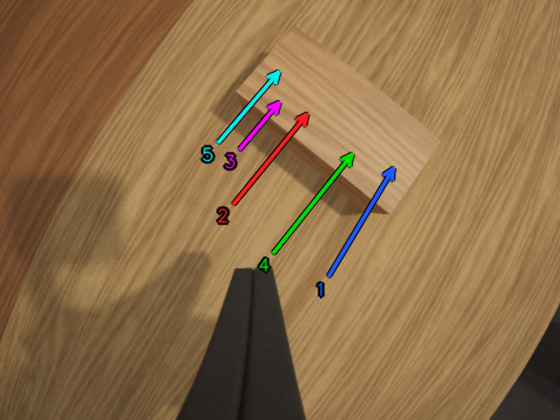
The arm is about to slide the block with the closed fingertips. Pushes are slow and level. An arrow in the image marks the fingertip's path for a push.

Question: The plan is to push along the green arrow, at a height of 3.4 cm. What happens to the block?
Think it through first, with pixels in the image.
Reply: The push goes from (273, 252) to (351, 155).
In the image, it goes mostly up.
The center of mass is at (335, 125). Projected to the push's height, it's at (339, 119).
The push's line passes right of the center of mass.
Pushing up, right of the center of mass, turns it counterclockwise.
Answer: It slides, and turns counterclockwise by about 15° (seen from above).
